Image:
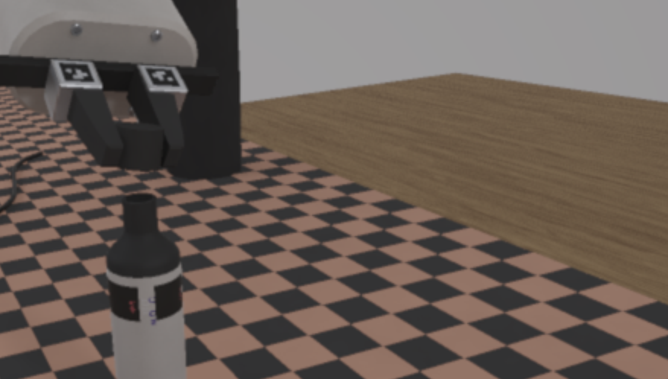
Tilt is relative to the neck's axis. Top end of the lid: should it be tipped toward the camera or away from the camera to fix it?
toward
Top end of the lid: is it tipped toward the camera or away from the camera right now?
away
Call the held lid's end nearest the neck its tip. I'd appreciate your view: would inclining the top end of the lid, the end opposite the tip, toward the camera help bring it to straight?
Yes
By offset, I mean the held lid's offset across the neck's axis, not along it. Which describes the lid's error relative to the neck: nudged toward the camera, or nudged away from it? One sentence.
It's nudged away from the camera.
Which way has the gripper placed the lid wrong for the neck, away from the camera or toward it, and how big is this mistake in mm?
Away from the camera, 12.6 mm.
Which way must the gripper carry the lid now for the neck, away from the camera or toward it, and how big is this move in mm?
Toward the camera, 12.6 mm.
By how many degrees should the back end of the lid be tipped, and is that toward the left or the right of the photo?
9°, toward the left.
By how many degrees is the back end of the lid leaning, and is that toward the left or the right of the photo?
9°, toward the right.
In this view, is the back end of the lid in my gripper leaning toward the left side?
No
